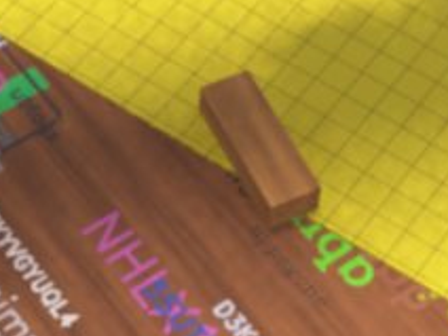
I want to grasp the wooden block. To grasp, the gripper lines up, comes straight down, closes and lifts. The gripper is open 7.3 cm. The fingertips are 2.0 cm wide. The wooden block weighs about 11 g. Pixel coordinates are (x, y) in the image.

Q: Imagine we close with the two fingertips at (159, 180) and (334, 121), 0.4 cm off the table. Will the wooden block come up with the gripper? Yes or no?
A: Yes
